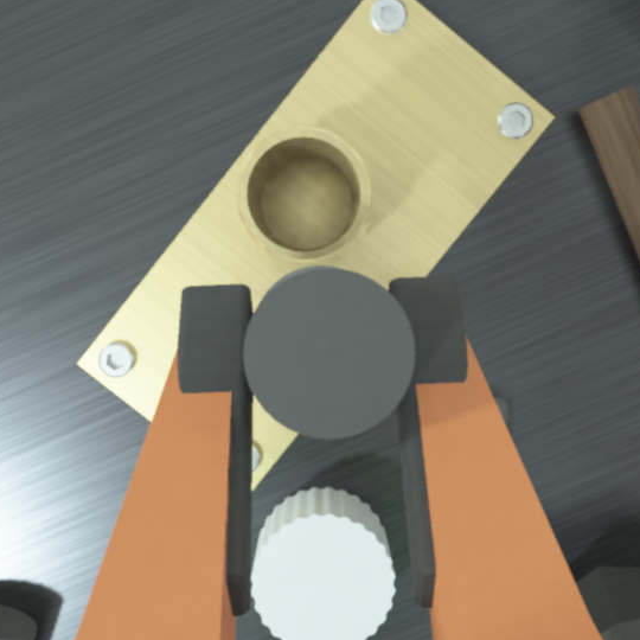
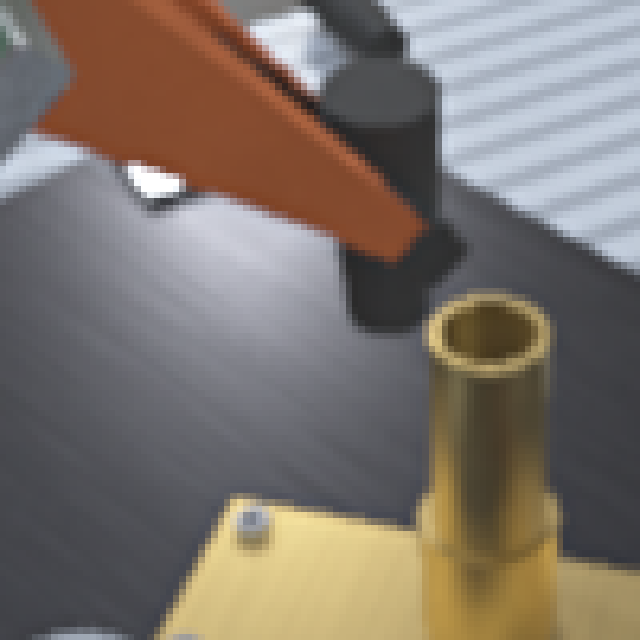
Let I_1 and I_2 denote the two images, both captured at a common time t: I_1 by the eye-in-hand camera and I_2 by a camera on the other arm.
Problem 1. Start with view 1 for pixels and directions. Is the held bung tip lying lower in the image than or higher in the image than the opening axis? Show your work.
Bottom at (314, 319), opening at (303, 194)
Gap along the axis ≈ 10.0 mm
Pushed straight in, it lands at (314, 313)
Its miss has a component of 118.7 px down in the image
Scale that way ≈ 7.65 px/mm
Offset = 118.7 / 7.65 = 15.5 mm
=> lower
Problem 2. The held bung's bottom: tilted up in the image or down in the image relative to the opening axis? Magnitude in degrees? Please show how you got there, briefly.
Bottom at (314, 319)
30 mm back along its center line: (326, 346)
If it were straight, that would be at (312, 343)
The difference has a component of 3.7 px down in the image
At about 10.51 px/mm, that's 3.7 / 10.51 = 0.4 mm
Its tail end leans asin(0.4 / 30) = 1° that way, so its bottom points up in the image
=> up, 1°
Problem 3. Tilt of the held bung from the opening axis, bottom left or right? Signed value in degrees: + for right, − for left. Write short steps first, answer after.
Bottom at (314, 319)
30 mm back along its center line: (326, 346)
If it were straight, that would be at (312, 343)
The difference has a component of 13.4 px right
At about 10.56 px/mm, that's 13.4 / 10.56 = 1.3 mm
Its tail end leans asin(1.3 / 30) = 2° that way, so its bottom points left
=> -2
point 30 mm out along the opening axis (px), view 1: (299, 183)
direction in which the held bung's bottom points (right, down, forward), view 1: [-0.06, -0.12, 0.99]
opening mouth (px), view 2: (489, 332)
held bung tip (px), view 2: (388, 309)
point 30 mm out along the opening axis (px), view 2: (488, 157)
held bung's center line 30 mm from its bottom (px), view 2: (381, 128)
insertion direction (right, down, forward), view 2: [-0.05, 0.78, 0.62]
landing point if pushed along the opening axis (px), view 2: (391, 365)
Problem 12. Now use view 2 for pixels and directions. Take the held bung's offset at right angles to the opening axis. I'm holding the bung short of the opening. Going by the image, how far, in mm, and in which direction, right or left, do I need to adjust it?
13.9 mm, right
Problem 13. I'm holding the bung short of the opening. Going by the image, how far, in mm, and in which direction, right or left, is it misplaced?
13.9 mm, left
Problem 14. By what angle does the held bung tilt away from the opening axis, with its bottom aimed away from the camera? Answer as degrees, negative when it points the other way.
+3
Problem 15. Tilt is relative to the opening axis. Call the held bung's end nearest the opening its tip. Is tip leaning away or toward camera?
away
